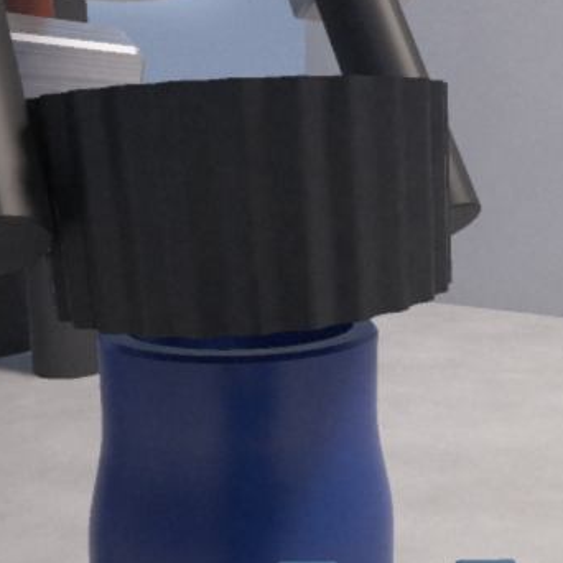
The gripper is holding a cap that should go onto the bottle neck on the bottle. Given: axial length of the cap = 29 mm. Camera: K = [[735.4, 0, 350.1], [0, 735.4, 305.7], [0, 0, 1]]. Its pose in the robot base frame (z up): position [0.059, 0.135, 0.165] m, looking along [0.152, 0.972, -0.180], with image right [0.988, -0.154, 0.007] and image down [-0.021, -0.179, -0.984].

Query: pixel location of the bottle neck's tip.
[241, 323]
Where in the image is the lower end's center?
[258, 287]
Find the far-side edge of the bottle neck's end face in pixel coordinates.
[242, 300]
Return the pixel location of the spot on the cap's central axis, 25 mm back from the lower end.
[245, 123]
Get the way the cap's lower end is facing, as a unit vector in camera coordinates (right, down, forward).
[0.05, 0.97, 0.22]
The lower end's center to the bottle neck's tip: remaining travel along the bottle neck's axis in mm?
11.2 mm
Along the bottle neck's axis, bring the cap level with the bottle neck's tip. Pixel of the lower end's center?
[259, 357]
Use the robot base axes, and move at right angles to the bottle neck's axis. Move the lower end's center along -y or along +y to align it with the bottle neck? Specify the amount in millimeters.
+y, 26.9 mm
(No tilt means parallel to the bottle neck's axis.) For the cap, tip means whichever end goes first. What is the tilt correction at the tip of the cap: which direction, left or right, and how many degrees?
Left, 4°
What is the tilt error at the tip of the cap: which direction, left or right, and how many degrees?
Right, 4°
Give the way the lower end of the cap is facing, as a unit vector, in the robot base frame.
[0.06, 0.03, -1.00]
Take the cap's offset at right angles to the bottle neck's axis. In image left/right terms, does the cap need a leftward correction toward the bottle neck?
Yes
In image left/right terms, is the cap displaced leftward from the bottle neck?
No
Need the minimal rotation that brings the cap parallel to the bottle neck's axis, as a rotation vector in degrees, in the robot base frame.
[-2, 4, 0]
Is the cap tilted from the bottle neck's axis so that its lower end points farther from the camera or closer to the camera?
farther
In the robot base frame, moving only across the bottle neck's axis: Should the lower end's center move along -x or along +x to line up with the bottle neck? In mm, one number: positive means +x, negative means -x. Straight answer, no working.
-2.7
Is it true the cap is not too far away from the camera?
Yes
